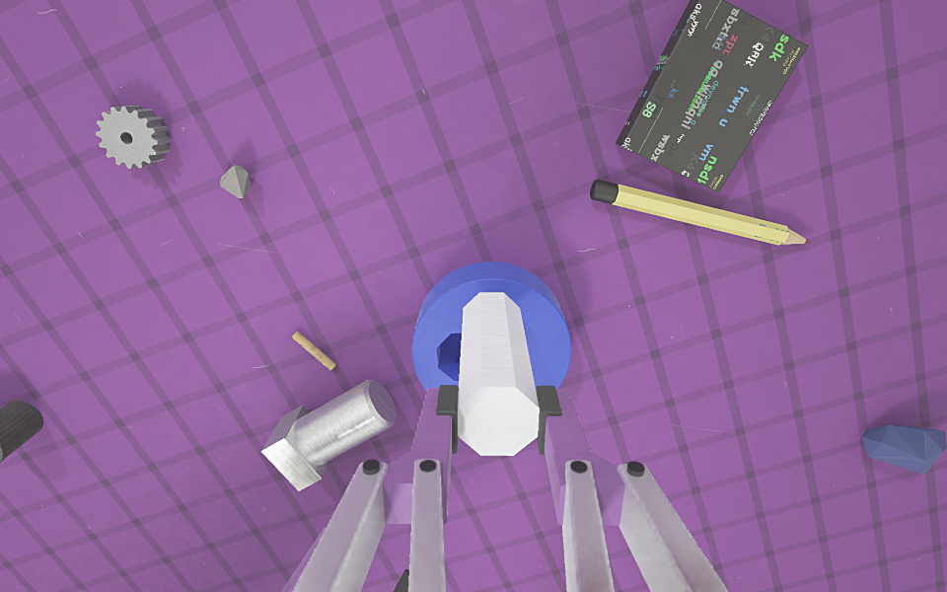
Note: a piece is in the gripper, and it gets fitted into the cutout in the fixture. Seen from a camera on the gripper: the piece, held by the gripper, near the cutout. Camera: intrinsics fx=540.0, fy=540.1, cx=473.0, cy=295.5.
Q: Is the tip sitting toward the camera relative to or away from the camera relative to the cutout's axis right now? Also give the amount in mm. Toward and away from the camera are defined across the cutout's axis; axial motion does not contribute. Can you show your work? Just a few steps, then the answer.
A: Tip at (491, 318), cutout at (463, 357)
Gap along the axis ≈ 17.7 mm
Pushed straight in, it lands at (490, 304)
Its miss has a component of 52.9 px toward the camera
Scale that way ≈ 1.77 px/mm
Offset = 52.9 / 1.77 = 29.9 mm
=> 29.9 mm toward
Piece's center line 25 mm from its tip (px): (492, 342)
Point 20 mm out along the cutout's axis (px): (462, 376)
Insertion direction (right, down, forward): [0.01, -0.37, 0.93]
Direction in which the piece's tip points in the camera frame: [0.01, -0.37, 0.93]
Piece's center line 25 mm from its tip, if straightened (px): (492, 342)
